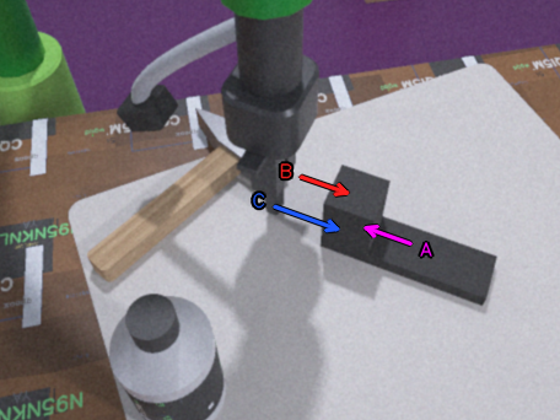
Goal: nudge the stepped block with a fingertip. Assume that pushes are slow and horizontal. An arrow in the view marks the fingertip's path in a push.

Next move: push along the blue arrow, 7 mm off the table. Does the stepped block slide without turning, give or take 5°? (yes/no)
yes
